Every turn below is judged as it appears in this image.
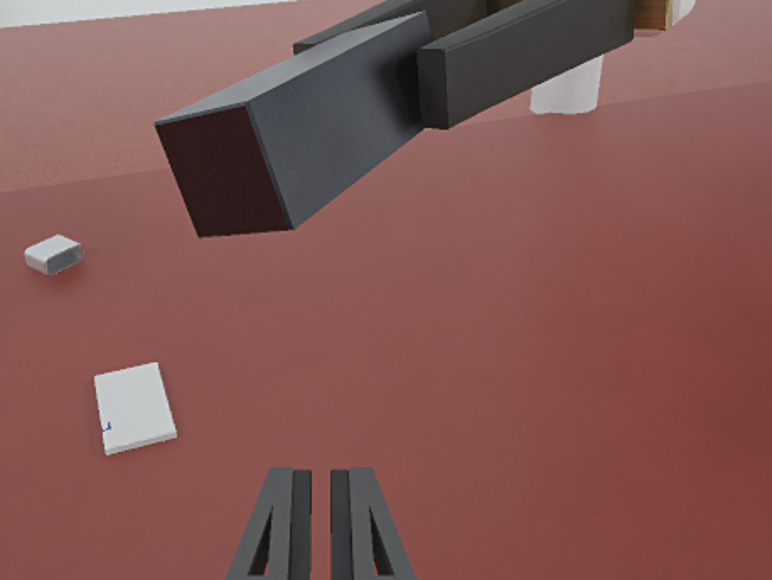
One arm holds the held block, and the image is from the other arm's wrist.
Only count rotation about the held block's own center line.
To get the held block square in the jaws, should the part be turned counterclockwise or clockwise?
clockwise
